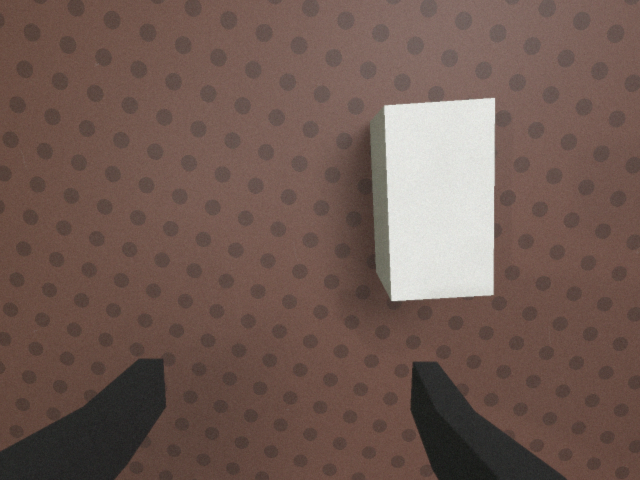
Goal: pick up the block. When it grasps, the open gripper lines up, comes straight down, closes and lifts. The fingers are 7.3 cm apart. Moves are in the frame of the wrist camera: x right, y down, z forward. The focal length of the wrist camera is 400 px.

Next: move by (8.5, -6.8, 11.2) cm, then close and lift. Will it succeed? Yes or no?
No

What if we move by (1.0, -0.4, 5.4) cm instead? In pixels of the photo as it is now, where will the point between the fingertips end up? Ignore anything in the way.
(320, 330)

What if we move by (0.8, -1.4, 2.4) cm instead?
(315, 320)
